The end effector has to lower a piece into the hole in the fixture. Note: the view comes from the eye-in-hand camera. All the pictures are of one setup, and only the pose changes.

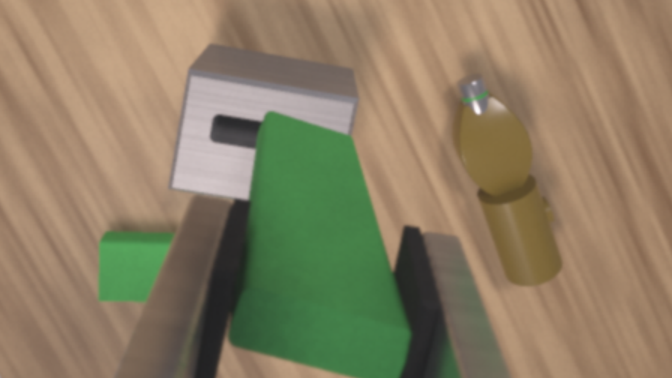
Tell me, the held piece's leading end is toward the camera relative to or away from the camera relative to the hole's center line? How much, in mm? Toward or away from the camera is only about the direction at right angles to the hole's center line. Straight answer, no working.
toward, 10 mm
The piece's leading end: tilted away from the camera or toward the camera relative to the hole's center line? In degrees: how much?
away, 2 degrees
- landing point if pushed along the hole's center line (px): (308, 101)

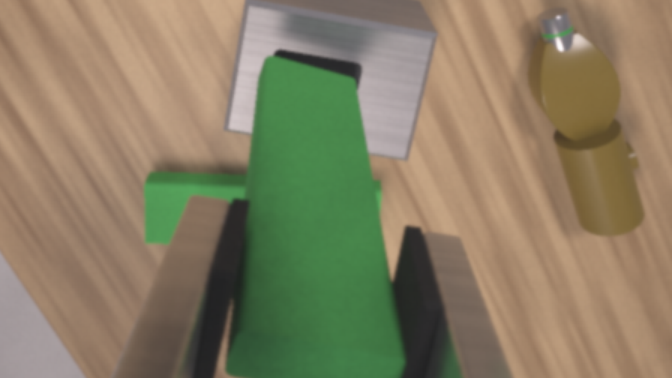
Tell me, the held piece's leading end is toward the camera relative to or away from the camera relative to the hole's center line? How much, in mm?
toward, 2 mm
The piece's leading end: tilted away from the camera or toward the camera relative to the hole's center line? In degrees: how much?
toward, 7 degrees
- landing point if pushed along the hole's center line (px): (309, 63)
